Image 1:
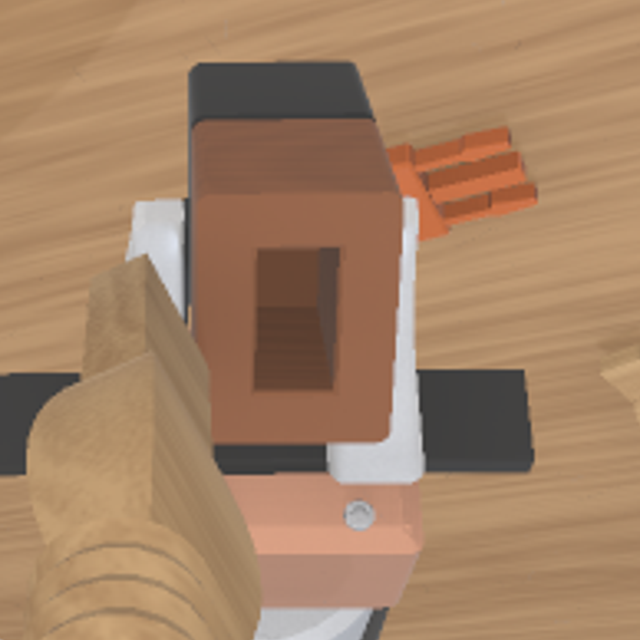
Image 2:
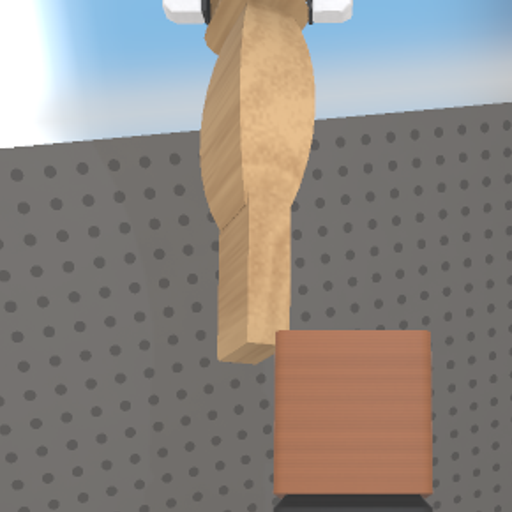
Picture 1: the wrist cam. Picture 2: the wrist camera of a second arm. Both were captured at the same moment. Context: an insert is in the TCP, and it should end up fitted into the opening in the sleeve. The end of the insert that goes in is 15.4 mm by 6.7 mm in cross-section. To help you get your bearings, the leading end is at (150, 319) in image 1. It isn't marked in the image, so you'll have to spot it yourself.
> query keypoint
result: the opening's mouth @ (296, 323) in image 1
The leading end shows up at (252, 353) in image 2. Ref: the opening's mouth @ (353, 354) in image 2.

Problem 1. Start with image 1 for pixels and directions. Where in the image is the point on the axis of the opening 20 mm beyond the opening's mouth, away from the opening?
(311, 415)

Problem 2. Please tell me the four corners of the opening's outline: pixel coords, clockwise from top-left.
(256, 250), (340, 249), (333, 393), (254, 393)

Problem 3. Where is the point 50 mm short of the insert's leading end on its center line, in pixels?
(145, 592)

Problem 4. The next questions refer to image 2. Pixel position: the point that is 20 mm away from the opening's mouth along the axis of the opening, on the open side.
(353, 231)

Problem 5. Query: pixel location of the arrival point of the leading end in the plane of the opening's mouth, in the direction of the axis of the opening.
(252, 355)

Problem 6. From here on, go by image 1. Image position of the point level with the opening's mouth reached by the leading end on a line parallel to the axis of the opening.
(150, 318)

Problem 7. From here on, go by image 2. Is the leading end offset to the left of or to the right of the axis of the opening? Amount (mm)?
Left, 16 mm

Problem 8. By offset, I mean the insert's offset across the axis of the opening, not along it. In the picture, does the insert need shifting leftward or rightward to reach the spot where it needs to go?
It needs shifting rightward.

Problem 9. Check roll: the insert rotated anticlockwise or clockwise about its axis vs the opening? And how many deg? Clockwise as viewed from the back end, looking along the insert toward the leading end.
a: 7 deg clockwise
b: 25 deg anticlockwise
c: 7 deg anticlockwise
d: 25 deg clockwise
b

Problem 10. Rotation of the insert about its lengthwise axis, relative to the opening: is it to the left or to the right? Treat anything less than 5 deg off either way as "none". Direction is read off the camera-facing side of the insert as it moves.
Right

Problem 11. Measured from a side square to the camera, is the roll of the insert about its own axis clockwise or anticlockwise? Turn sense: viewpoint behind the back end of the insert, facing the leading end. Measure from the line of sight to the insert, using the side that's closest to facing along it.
Anticlockwise

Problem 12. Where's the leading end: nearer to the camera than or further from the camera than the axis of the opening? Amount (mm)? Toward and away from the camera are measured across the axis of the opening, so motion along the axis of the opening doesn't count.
Further, 2 mm

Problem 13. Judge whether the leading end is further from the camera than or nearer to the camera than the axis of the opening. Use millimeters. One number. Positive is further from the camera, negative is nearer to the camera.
2

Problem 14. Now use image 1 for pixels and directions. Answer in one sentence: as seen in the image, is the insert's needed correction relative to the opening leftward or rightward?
Its needed correction is rightward.

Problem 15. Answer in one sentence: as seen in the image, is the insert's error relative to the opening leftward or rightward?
Its error is leftward.
